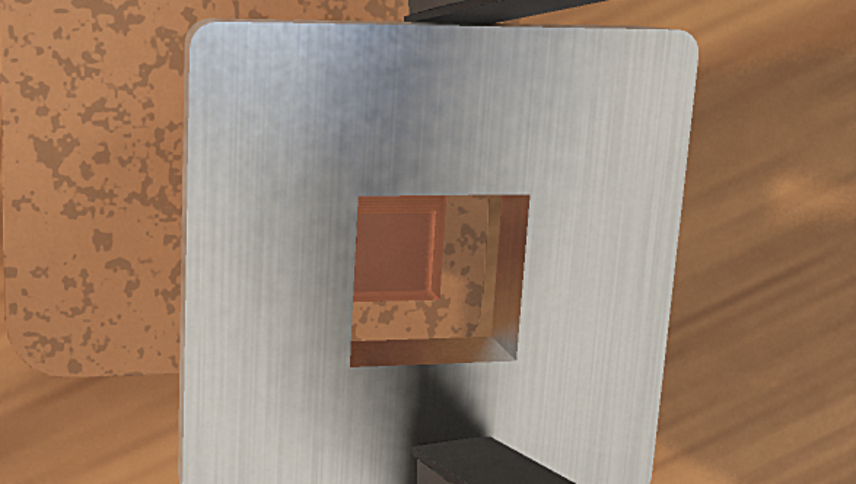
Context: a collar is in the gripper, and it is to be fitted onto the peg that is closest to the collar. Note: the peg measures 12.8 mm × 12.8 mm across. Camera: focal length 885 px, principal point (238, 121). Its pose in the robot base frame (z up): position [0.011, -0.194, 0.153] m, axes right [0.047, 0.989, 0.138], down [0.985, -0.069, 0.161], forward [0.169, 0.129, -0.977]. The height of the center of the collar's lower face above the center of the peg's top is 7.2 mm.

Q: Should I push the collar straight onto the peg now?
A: Yes. It's lined up and straight, so slide it straight on.
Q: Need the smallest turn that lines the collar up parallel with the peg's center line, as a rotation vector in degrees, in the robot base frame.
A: [0, 0, 0]
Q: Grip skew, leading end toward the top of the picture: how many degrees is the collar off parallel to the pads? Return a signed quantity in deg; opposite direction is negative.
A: +10
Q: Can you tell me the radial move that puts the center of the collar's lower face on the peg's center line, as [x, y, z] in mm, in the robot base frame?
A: [1.4, -0.3, 0.0]
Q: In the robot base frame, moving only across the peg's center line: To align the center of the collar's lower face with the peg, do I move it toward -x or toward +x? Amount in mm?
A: +x, 1.4 mm
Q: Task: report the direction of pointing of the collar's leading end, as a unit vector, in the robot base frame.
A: [-0.01, 0.00, -1.00]
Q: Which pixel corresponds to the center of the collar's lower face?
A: (418, 260)
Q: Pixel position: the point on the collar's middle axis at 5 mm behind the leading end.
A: (435, 277)
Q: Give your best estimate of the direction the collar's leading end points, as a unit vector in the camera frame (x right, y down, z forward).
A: [-0.14, -0.17, 0.98]
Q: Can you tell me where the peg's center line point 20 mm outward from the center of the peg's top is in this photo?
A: (463, 320)
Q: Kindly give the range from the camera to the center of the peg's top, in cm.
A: 10.2 cm
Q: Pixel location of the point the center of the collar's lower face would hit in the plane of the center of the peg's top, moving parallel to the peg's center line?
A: (397, 240)
